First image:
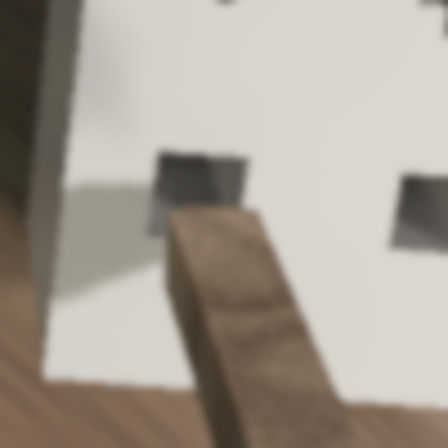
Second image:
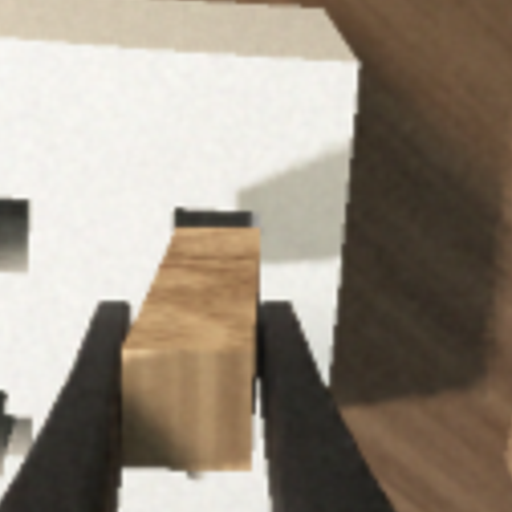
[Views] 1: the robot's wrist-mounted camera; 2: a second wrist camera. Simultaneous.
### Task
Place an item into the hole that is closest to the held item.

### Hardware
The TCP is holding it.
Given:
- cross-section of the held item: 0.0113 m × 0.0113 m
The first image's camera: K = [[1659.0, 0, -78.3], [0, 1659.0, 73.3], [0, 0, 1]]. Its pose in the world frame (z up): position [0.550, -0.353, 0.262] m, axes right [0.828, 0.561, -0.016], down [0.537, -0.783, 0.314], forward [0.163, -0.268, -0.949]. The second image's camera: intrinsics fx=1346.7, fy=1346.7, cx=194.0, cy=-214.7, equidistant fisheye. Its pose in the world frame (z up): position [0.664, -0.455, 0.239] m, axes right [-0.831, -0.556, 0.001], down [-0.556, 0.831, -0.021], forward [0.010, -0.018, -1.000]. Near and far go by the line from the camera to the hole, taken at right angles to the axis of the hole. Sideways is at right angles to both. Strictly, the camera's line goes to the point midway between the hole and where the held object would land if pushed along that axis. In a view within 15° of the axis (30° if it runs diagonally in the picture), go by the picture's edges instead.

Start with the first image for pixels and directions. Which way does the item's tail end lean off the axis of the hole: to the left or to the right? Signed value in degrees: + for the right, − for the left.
0
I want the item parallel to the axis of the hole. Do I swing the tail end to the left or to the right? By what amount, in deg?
0°
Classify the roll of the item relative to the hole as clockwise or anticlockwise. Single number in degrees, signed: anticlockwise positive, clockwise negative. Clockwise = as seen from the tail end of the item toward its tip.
4
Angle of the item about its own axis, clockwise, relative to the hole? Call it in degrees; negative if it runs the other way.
-4
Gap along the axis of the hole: 12 mm
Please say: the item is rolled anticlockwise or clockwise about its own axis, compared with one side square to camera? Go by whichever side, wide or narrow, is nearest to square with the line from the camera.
Clockwise
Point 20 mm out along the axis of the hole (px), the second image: (217, 300)
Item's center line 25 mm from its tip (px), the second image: (209, 310)
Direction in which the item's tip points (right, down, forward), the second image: [0.06, 0.16, 0.99]
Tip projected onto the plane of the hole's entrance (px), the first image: (195, 208)
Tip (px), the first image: (209, 246)
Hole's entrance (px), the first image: (197, 196)
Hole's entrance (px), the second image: (215, 251)
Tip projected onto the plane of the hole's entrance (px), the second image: (216, 240)
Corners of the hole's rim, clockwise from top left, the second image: (174, 207), (263, 212), (256, 295), (168, 289)
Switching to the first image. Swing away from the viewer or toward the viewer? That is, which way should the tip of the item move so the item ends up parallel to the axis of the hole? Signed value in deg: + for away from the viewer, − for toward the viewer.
9
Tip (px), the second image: (218, 268)
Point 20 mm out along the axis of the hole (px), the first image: (220, 258)
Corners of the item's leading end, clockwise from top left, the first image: (168, 209), (257, 208), (249, 283), (162, 284)
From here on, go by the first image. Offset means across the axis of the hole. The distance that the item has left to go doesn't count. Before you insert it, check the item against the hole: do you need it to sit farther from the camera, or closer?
Closer
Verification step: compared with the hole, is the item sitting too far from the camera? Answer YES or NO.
YES
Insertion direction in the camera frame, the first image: [0.02, -0.31, 0.95]
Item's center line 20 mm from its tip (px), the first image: (243, 337)
